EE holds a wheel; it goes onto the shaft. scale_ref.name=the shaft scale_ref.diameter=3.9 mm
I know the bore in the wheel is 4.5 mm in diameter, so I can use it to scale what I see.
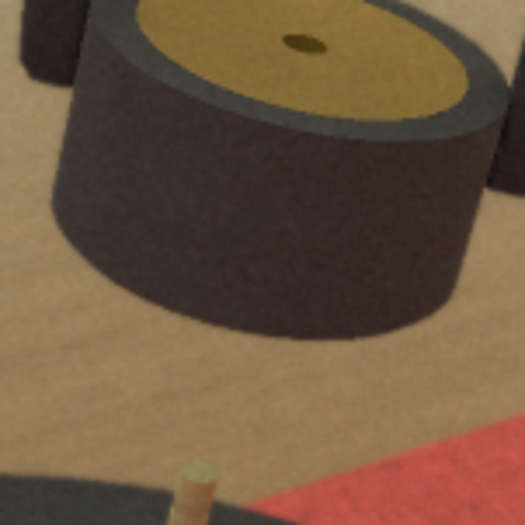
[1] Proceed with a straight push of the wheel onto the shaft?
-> Yes. It's lined up and straight, so slide it straight on.
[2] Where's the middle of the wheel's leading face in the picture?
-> [257, 237]
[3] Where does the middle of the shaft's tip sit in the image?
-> [200, 471]
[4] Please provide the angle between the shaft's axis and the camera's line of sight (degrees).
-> 57.4 degrees
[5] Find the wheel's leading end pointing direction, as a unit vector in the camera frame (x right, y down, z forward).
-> [-0.28, 0.90, 0.35]
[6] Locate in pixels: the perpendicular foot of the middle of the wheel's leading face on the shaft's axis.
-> [257, 237]
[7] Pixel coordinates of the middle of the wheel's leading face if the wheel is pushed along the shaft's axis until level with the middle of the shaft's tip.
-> [200, 471]
